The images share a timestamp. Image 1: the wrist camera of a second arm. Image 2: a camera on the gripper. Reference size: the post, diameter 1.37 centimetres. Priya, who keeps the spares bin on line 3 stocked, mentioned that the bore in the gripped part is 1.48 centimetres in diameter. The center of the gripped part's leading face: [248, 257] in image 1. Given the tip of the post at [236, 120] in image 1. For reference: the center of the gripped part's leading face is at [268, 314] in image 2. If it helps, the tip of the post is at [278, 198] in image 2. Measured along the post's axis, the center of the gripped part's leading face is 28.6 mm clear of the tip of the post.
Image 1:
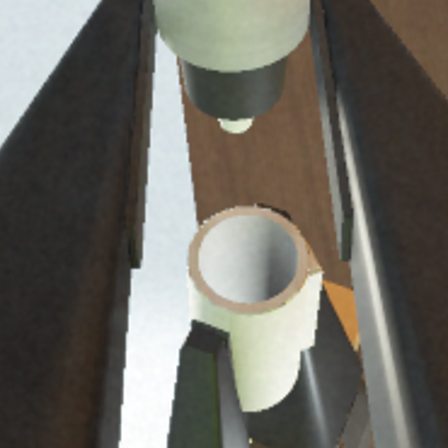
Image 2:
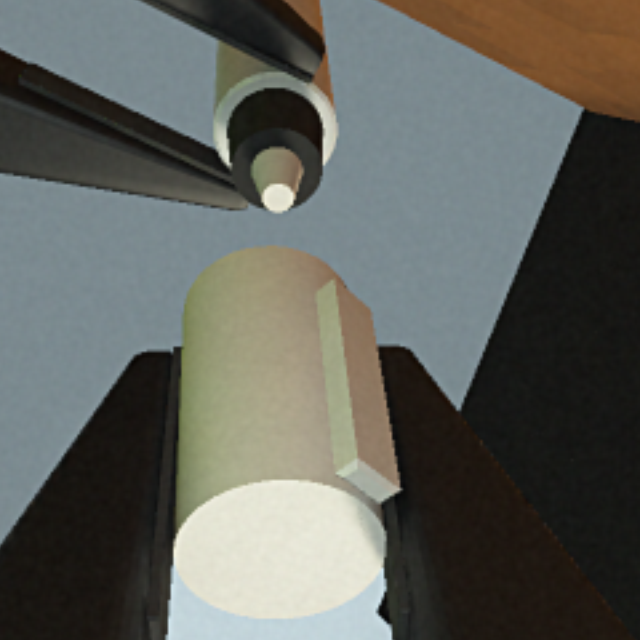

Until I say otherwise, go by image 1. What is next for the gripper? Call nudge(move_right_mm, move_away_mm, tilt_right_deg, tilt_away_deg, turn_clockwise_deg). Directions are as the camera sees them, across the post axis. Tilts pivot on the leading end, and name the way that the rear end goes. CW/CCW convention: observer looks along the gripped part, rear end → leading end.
nudge(-1.1, 2.4, 1, -2, 0)
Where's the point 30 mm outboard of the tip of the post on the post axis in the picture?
[240, 249]
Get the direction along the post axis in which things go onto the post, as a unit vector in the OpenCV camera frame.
[-0.01, -0.71, -0.71]
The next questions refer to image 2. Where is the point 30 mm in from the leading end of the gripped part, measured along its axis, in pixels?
[279, 523]
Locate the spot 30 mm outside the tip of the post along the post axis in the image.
[284, 337]
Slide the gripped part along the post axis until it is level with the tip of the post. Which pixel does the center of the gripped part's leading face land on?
[264, 184]
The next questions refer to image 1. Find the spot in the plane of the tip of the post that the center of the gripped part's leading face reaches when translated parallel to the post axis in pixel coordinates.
[245, 134]
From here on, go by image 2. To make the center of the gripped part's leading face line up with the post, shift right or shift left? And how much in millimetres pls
Right, 2 mm
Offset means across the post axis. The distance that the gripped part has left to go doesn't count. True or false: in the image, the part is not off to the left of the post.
False
